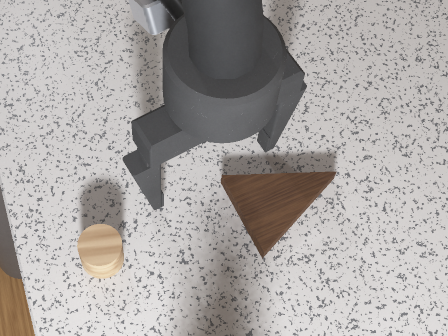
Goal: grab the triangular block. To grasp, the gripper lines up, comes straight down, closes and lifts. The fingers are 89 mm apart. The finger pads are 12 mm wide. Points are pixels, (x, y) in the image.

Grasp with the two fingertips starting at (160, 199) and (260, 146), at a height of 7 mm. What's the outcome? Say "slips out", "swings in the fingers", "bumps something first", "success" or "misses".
misses
